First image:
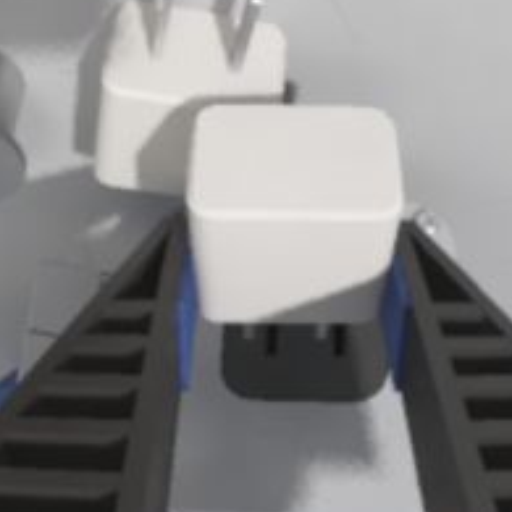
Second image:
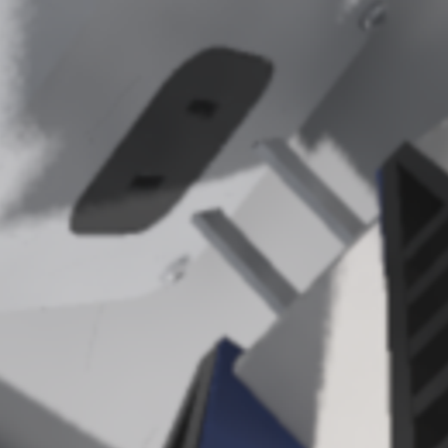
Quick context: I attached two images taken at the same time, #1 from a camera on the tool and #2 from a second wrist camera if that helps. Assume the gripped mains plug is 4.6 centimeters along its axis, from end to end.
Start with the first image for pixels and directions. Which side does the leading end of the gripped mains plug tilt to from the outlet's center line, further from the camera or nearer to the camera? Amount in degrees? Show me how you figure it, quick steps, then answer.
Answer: If it were straight, the gripped mains plug would be seen about 24° from end-on
It's seen about 30° from end-on
Its back end leans 30 - 24 = 6° further from the camera, so its leading end points nearer to the camera
=> 6° nearer
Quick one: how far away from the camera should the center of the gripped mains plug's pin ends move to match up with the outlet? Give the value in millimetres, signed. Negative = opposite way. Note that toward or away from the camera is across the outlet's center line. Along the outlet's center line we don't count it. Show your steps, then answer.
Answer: The first image: leading end at x=284, y=324, outlet at x=305, y=338
The second image: leading end at x=233, y=177, outlet at x=174, y=146
Let g be the gap along the axis, d the offset away from the first image's camera, and s the offset to the right in the first image
s ≈ -3.5 mm
In the first image it looks 2.8 mm out along the axis: 0.39 g + 0.92 d + 0.02 s = 2.8
In the second image it looks 7.9 mm out along the axis: 0.91 g + 0.37 d + 0.19 s = 7.9
Solving: g = 9.8 mm, d = -1.1 mm
=> 1.1
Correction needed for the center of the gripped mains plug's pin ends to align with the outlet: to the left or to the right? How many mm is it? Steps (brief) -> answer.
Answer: Leading end at x=284, y=324, outlet at x=305, y=338
Gap along the axis ≈ 9.9 mm
Pushed straight in, it lands at x=287, y=345
Its miss has a component of 18.6 px to the left
Scale that way ≈ 5.3 px/mm
Offset = 18.6 / 5.3 = 3.5 mm
=> 3.5 mm right
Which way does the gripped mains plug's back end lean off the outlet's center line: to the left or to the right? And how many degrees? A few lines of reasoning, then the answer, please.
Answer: Leading end at x=284, y=324
30 mm back along its center line: x=290, y=224
If it were straight, that would be at x=273, y=242
The difference has a component of 18.4 px to the right
At about 6.69 px/mm, that's 18.4 / 6.69 = 2.8 mm
Its back end leans asin(2.8 / 30) = 5° that way, so its leading end points to the left
=> 5° right
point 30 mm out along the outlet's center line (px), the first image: x=299, y=264
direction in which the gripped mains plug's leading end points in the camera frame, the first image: [-0.03, 0.57, 0.82]
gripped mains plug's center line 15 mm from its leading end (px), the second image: x=316, y=264
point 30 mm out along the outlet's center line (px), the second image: x=334, y=305
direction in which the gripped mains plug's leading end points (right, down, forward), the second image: [-0.69, -0.66, 0.30]
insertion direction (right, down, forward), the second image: [-0.70, -0.58, 0.42]
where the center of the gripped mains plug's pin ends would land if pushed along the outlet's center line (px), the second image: x=182, y=126
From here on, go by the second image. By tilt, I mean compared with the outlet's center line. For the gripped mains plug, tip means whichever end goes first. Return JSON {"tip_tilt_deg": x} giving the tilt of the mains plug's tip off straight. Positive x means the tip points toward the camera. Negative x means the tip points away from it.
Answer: {"tip_tilt_deg": 8}
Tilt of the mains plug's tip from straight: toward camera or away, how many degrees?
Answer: Toward, 8°
